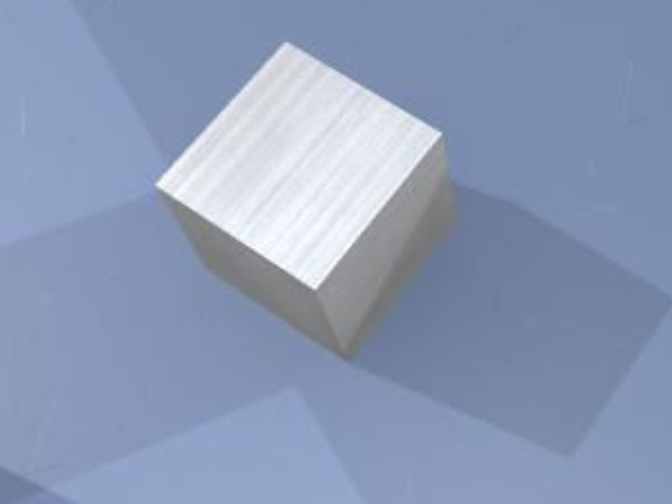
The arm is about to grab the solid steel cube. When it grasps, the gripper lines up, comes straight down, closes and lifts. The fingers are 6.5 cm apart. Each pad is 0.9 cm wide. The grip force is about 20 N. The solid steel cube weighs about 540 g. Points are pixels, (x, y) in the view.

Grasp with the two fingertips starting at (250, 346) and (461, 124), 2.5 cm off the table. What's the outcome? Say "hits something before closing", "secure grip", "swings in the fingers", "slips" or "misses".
secure grip
